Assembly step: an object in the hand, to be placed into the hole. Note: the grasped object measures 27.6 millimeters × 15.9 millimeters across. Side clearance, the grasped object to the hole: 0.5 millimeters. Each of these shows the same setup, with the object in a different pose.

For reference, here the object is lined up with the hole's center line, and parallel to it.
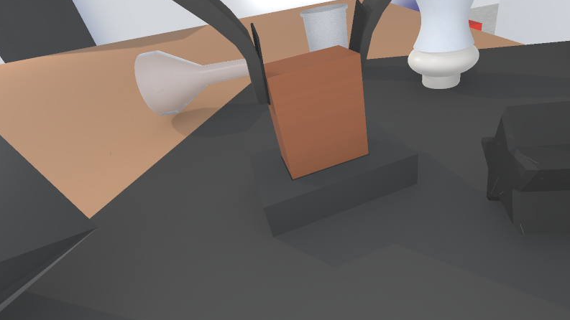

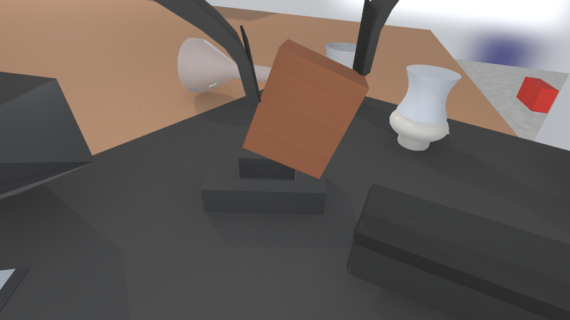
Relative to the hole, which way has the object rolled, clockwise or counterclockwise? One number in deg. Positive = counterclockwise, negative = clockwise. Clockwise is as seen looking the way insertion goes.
-7
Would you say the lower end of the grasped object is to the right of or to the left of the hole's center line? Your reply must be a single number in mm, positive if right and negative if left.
7.7
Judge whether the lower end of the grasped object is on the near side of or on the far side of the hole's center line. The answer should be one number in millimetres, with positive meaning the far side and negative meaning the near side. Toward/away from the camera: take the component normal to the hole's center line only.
-26.3
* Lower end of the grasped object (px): [285, 152]
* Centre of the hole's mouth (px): [265, 168]

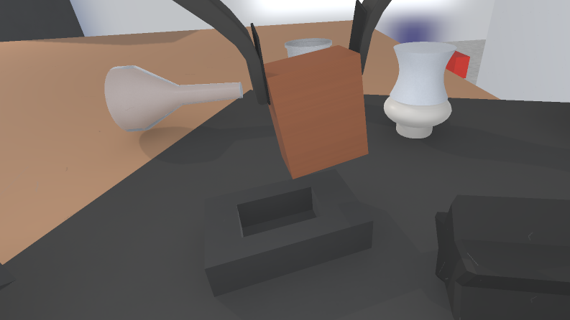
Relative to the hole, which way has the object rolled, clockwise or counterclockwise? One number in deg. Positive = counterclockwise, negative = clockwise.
0
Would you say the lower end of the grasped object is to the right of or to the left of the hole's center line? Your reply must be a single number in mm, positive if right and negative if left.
17.1
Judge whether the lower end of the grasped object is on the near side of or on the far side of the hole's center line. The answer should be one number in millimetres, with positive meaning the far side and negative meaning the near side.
10.4
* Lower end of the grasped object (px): [323, 155]
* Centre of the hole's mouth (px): [280, 209]

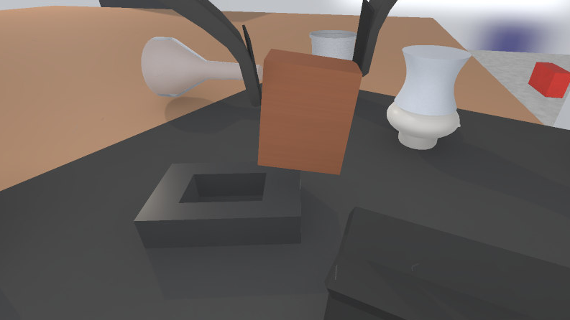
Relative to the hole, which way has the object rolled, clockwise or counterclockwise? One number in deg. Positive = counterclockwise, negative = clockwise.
-3
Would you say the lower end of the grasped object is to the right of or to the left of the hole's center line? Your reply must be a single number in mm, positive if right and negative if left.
27.5
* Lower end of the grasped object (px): [300, 157]
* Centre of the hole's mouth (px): [225, 186]

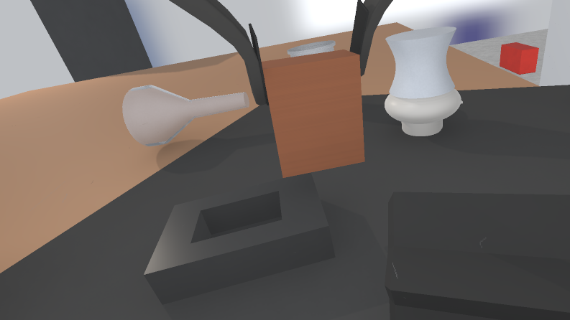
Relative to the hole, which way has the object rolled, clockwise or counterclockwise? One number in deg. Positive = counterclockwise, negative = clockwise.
1
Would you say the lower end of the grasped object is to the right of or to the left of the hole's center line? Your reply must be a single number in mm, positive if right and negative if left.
31.6
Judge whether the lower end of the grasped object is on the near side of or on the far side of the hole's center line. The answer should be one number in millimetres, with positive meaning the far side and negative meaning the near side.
5.2
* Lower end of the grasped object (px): [319, 159]
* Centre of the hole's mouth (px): [238, 214]

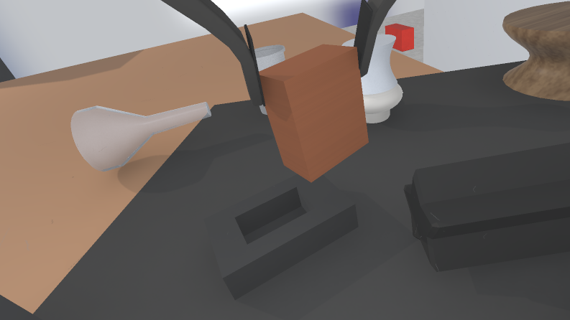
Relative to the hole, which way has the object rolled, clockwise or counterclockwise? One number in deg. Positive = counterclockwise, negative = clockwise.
10
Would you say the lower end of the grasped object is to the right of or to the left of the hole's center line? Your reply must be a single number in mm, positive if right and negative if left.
24.8
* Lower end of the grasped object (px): [326, 153]
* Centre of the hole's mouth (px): [274, 212]

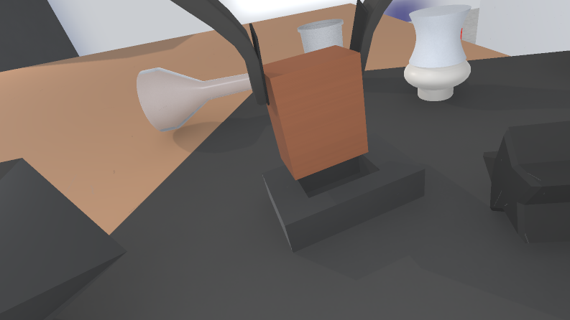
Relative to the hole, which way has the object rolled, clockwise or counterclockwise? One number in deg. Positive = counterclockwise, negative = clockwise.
1
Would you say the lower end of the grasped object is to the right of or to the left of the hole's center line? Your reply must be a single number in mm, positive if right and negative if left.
-3.4
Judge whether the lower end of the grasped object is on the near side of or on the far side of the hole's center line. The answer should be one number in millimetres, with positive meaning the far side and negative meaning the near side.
-1.4
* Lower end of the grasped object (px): [323, 155]
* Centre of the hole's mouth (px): [335, 171]

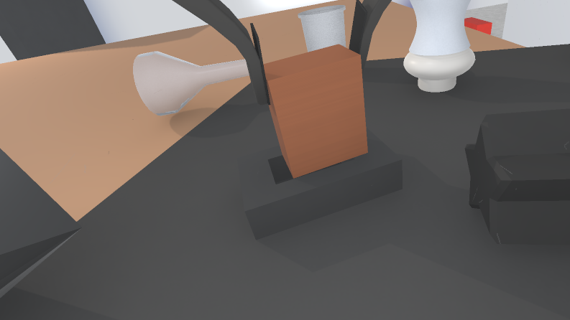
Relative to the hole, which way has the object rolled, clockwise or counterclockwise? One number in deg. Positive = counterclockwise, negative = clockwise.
2
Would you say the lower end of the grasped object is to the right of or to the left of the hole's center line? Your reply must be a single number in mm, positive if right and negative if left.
5.4
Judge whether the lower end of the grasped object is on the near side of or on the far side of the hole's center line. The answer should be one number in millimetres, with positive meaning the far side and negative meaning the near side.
1.0
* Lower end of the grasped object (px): [323, 153]
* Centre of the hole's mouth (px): [309, 159]
